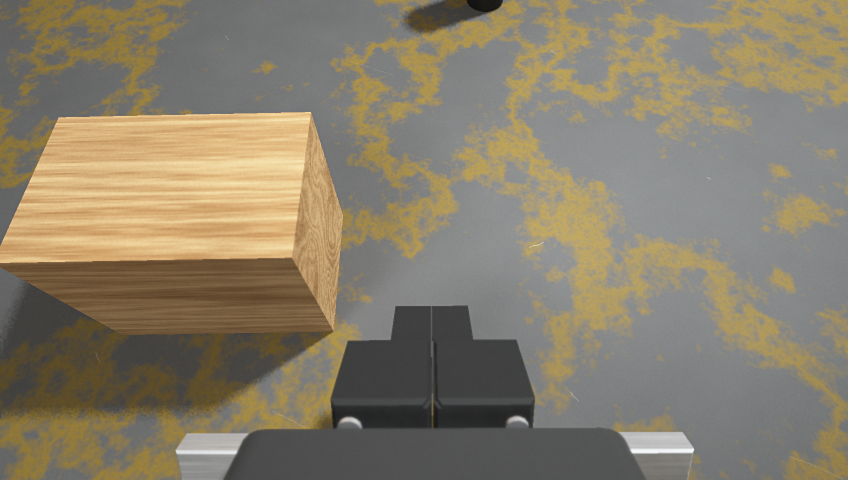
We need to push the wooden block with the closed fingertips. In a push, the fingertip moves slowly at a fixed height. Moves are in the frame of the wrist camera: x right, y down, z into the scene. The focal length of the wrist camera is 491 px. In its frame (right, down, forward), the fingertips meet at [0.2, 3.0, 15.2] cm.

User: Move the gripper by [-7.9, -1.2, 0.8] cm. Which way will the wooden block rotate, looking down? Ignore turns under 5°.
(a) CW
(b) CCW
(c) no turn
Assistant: c

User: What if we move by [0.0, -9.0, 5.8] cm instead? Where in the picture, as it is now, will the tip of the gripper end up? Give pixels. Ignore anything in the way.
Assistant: [429, 100]

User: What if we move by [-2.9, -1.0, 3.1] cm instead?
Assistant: [353, 294]

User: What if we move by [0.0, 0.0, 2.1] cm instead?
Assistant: [430, 325]

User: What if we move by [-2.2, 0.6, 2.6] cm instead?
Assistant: [369, 339]

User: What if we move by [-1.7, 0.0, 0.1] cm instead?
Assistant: [378, 336]
